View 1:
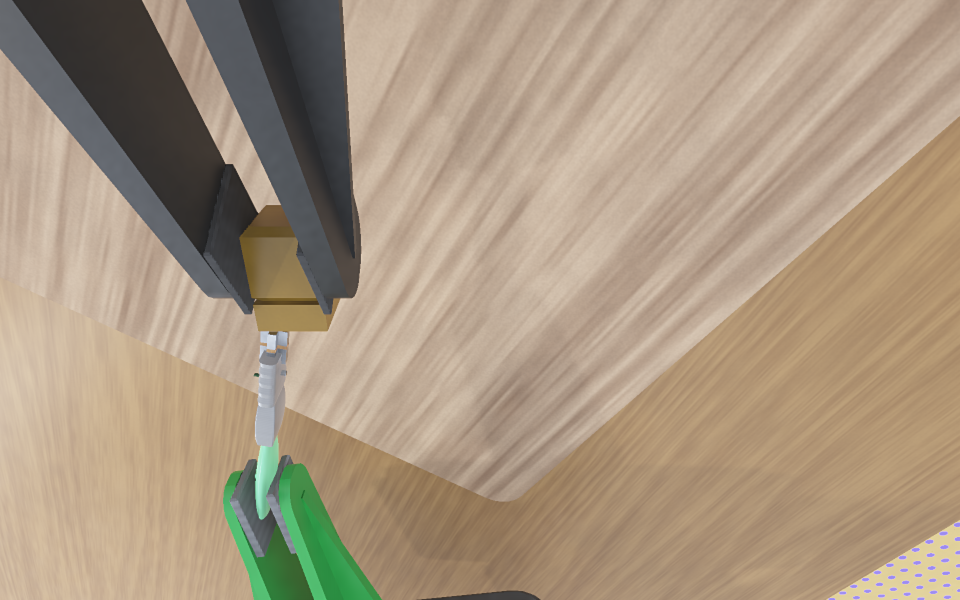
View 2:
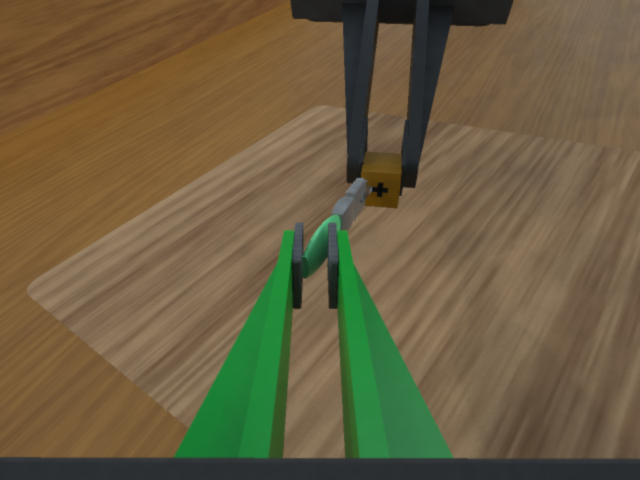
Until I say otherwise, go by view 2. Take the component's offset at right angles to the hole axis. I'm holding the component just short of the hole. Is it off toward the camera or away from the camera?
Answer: It's off toward the camera.
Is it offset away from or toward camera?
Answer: Toward
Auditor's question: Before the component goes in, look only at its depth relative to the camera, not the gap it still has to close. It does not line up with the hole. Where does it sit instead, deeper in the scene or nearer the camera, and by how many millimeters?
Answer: Nearer the camera, 1.3 mm
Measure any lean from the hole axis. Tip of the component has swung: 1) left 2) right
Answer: 2
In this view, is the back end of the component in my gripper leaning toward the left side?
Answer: Yes
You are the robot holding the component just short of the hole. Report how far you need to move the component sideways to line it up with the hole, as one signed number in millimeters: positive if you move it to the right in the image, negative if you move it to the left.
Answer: +6.0 mm
